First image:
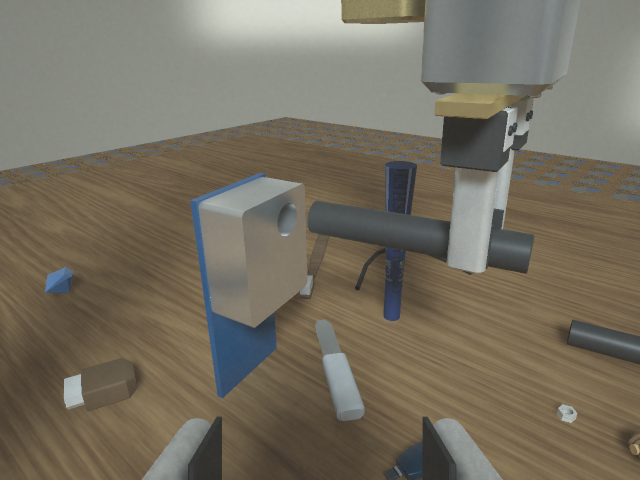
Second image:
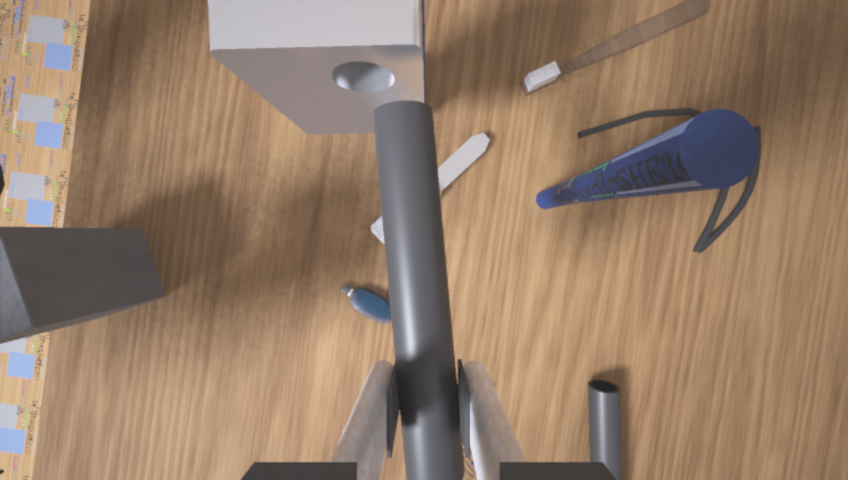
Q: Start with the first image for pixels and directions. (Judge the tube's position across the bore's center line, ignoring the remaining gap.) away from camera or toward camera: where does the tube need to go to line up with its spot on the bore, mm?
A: toward camera, 11.9 mm

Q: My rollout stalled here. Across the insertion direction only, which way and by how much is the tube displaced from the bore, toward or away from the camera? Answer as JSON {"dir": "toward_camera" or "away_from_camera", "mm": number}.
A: {"dir": "away_from_camera", "mm": 11.9}

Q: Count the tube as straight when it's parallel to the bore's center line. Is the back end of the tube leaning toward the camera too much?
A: No

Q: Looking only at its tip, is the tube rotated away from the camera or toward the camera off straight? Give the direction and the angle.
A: Toward the camera, 3°

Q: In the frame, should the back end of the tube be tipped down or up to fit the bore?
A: down

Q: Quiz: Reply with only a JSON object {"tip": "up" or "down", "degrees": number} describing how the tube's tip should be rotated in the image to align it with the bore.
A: {"tip": "up", "degrees": 2}

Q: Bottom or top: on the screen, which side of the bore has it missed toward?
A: top

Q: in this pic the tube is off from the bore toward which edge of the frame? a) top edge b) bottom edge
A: a
